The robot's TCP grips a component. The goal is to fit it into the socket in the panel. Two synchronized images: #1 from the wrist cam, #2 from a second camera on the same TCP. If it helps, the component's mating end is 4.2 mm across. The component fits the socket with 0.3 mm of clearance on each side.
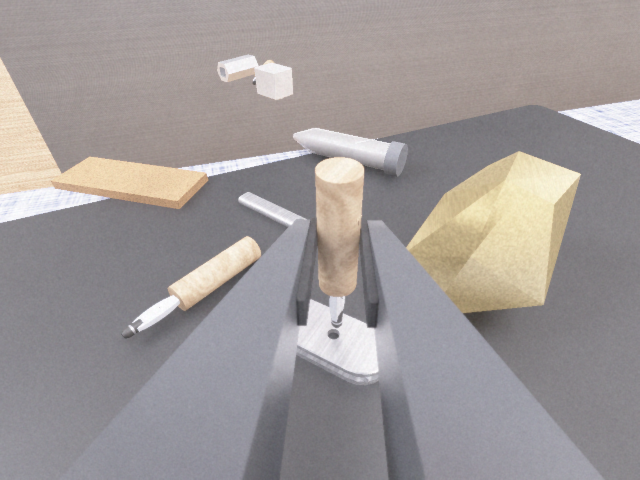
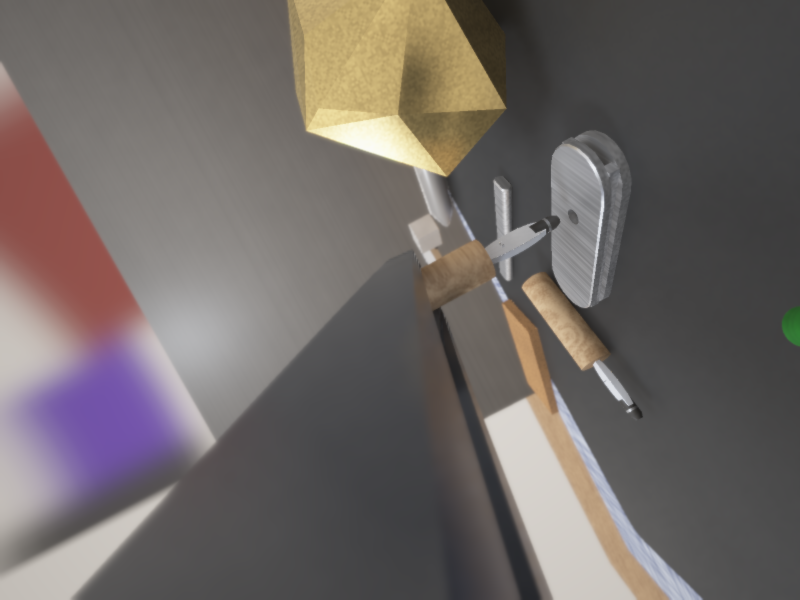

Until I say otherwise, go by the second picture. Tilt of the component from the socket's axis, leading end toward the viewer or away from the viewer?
away
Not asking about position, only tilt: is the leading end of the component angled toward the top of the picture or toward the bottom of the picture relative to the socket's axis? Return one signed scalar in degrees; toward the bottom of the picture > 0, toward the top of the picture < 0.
-0.8
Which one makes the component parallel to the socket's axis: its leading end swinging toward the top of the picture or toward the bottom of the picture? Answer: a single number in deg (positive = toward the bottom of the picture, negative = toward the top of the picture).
0.8
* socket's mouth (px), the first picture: (333, 334)
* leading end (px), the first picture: (336, 325)
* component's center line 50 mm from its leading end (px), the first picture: (338, 219)
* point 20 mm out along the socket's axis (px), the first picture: (333, 298)
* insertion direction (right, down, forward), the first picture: [0.02, 0.77, 0.64]
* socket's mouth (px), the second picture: (573, 216)
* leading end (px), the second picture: (557, 219)
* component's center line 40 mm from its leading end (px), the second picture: (433, 286)
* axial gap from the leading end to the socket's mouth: 4 mm
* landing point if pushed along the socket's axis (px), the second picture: (570, 212)
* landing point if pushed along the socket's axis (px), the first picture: (336, 332)
